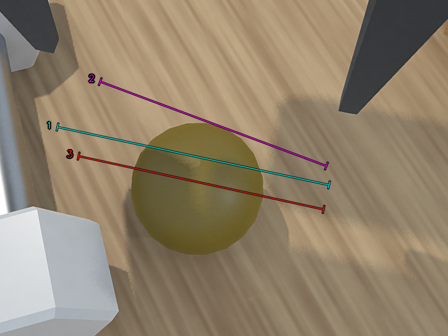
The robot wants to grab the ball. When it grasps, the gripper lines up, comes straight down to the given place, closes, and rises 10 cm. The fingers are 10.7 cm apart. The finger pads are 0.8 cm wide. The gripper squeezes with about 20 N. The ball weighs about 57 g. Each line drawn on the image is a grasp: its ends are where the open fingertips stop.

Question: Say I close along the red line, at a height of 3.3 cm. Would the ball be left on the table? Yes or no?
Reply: No
